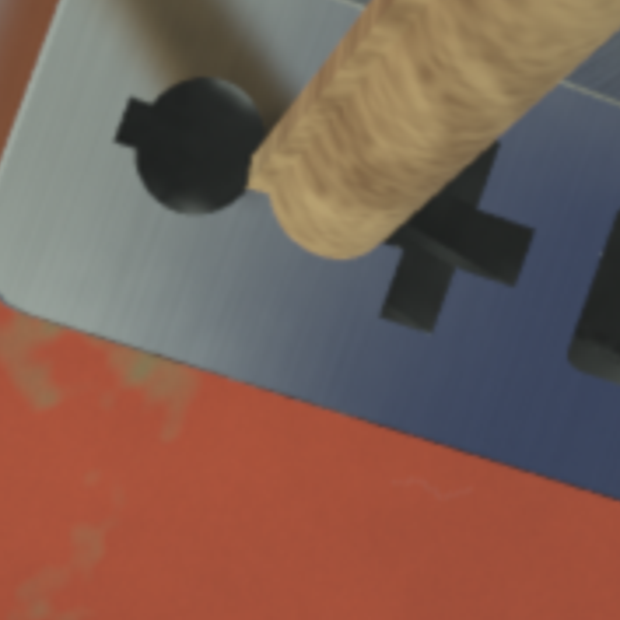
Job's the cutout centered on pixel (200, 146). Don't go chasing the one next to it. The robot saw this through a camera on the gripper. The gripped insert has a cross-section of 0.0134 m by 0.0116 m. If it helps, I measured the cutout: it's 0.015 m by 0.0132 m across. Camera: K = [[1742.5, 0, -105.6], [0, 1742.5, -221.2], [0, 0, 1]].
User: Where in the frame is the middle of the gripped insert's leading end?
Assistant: [331, 196]
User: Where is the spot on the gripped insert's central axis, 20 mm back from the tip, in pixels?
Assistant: [397, 125]
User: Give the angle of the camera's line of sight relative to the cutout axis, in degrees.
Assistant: 27
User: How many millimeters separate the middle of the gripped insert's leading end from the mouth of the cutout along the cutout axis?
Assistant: 6.9 mm
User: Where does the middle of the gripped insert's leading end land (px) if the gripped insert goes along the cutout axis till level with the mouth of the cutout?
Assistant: [297, 175]
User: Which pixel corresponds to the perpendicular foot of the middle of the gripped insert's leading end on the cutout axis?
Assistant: [229, 166]
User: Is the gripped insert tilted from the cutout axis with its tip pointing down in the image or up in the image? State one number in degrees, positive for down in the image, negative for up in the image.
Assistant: 33
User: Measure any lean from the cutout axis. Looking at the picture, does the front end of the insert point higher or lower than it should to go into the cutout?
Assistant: lower
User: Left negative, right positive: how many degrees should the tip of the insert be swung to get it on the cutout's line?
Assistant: -7°
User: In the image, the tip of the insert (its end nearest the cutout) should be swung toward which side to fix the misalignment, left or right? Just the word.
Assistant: left
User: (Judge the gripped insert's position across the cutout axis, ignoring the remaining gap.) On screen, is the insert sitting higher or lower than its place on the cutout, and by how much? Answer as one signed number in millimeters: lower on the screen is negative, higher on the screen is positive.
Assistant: -3.4 mm
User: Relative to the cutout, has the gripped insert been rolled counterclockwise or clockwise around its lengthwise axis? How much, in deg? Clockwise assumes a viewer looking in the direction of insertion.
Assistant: 1° counterclockwise
